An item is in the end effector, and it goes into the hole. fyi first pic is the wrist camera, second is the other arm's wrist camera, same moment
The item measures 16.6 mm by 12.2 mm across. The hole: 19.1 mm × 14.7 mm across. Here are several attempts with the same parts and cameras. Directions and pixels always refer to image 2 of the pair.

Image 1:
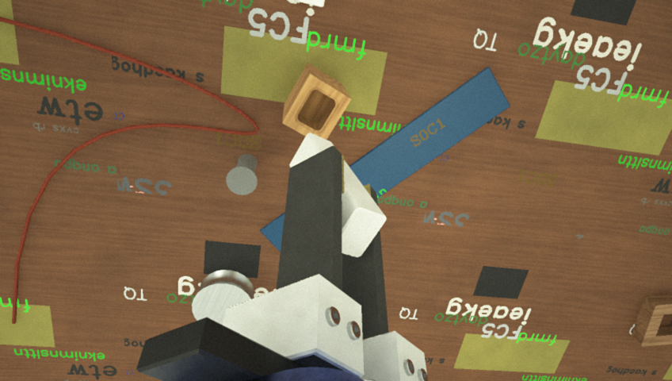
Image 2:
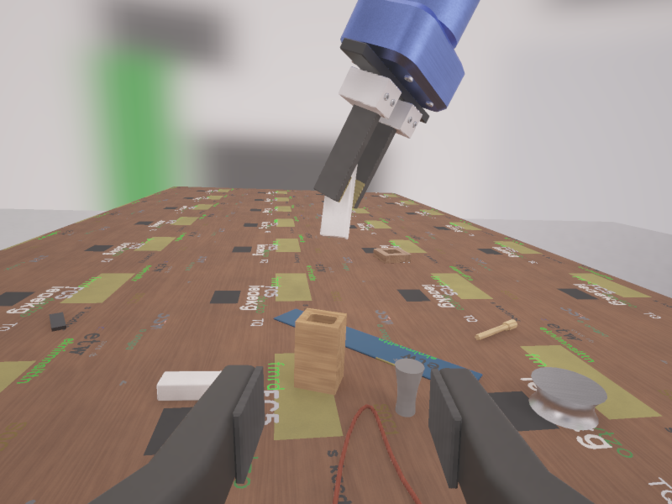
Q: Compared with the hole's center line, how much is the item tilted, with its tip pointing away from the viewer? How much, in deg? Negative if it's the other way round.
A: -16
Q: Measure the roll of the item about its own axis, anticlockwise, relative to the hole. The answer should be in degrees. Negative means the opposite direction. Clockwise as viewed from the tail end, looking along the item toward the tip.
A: 1
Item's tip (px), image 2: [334, 237]
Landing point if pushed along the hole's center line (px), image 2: [330, 320]
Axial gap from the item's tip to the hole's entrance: 57.0 mm

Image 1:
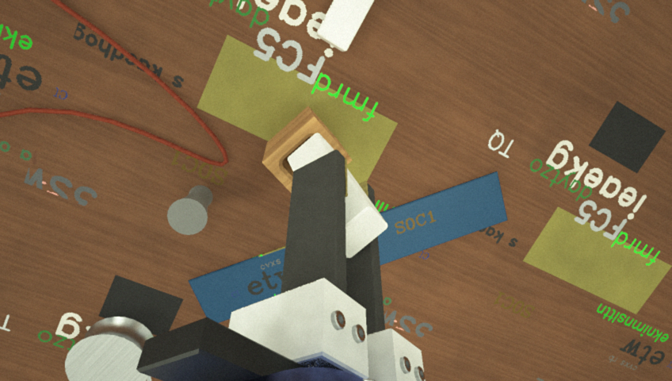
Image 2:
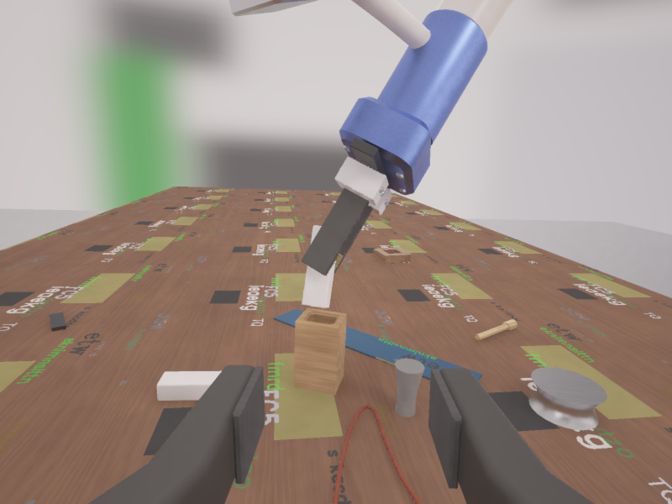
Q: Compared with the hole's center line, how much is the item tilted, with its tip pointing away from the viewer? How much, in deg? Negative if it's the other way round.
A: -19
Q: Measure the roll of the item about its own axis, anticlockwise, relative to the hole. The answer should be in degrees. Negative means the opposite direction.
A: 0
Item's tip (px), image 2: [315, 306]
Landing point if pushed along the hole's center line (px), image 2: [315, 318]
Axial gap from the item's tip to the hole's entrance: 8.7 mm

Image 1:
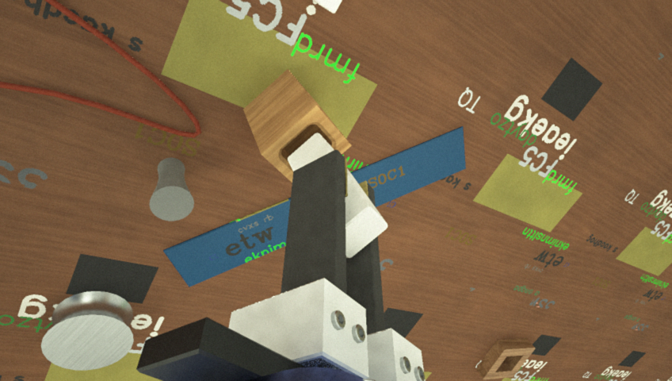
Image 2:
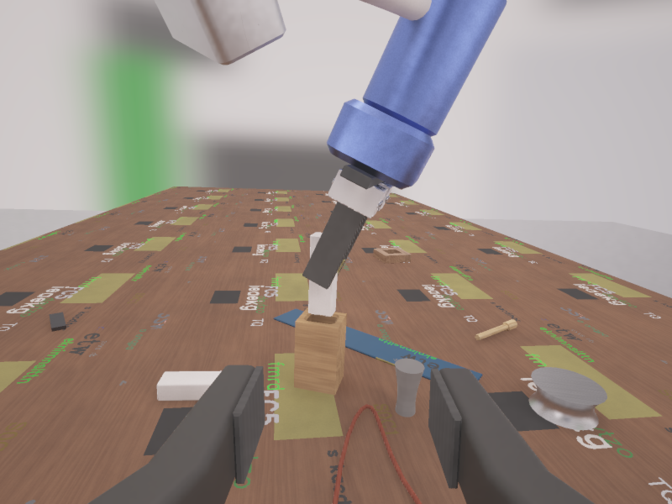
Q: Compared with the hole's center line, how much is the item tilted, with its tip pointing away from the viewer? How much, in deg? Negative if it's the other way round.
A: 0
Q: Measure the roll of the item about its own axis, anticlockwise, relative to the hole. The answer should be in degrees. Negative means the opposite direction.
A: 0
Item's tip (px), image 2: [322, 312]
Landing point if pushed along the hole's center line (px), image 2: [321, 317]
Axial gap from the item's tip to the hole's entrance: 3.9 mm

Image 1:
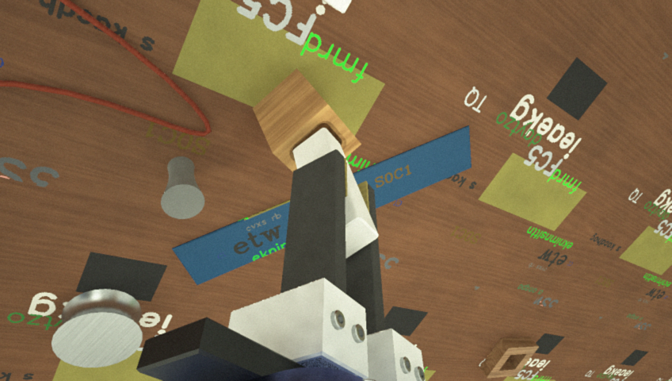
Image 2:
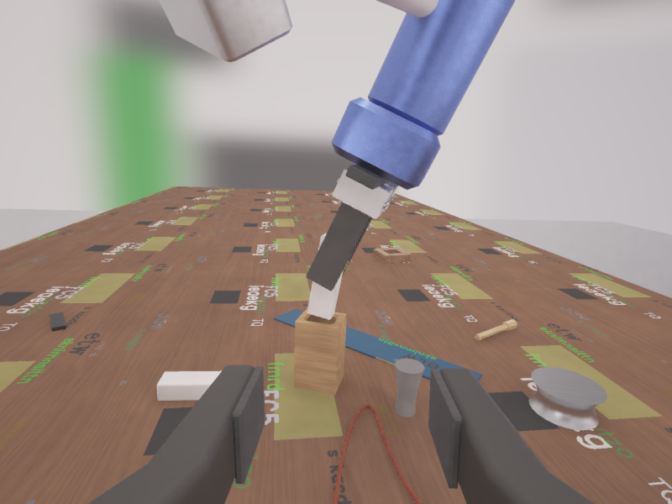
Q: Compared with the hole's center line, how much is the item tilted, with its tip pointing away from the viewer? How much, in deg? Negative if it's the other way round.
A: 2
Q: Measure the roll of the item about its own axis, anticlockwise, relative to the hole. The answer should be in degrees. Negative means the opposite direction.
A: 0
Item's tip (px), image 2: [320, 313]
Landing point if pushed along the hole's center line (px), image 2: [320, 319]
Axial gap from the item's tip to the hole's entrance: 4.1 mm

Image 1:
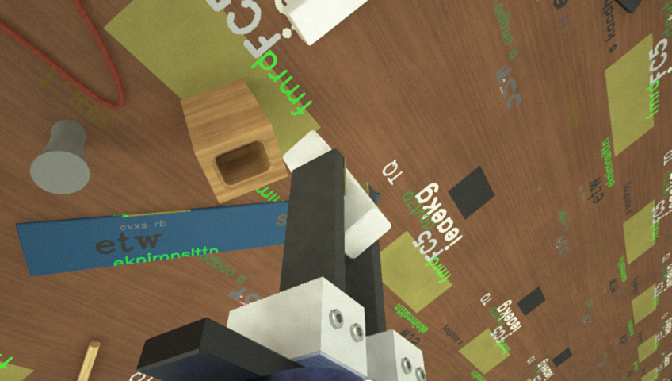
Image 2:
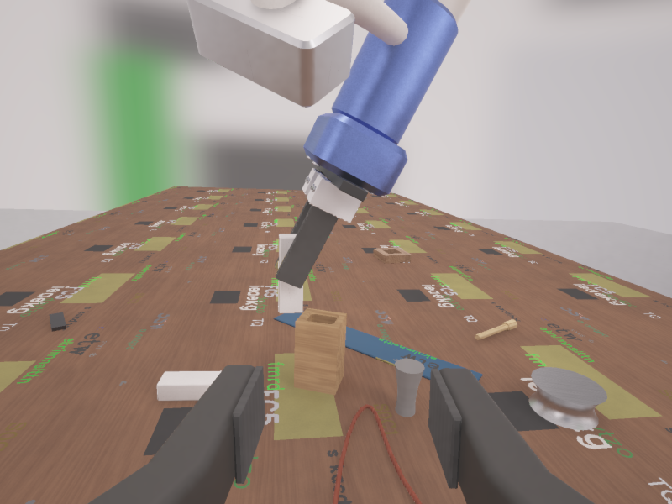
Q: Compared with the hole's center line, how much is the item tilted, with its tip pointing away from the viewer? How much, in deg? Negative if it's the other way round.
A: 0
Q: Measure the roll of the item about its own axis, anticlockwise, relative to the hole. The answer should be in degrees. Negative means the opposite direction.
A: 24
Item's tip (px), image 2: [290, 310]
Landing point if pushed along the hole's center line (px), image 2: [290, 310]
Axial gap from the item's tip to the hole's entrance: 0.2 mm
